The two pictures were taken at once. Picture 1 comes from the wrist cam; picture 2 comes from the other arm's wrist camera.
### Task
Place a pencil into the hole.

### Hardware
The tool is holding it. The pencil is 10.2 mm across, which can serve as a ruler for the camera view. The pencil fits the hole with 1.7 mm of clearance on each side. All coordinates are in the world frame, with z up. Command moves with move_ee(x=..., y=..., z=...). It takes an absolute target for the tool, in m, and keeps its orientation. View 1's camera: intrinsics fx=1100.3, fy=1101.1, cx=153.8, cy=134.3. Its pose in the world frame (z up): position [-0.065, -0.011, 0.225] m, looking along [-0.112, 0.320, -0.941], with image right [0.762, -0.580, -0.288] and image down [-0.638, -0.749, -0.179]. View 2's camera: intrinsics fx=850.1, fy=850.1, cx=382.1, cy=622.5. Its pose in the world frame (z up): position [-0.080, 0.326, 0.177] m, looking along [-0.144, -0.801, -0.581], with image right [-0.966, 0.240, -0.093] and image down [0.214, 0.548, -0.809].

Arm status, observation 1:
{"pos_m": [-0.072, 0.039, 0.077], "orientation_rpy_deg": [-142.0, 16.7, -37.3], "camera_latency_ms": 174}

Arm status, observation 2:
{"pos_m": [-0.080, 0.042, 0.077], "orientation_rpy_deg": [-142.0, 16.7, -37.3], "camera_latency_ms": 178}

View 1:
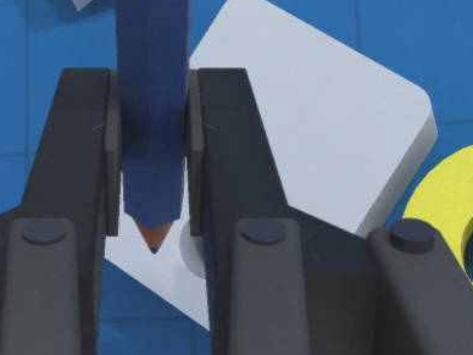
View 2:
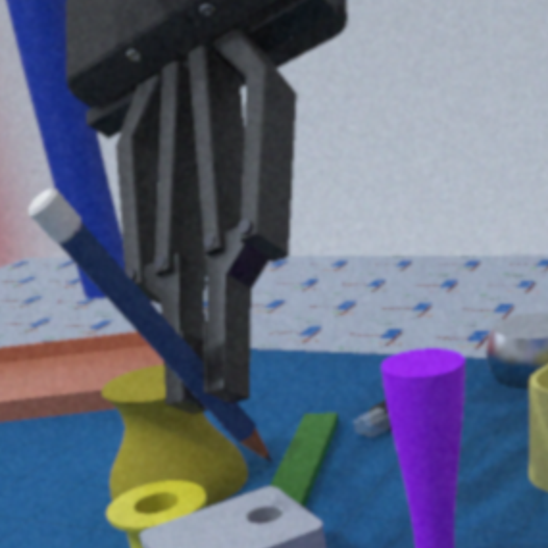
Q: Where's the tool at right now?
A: [-0.080, 0.042, 0.077]
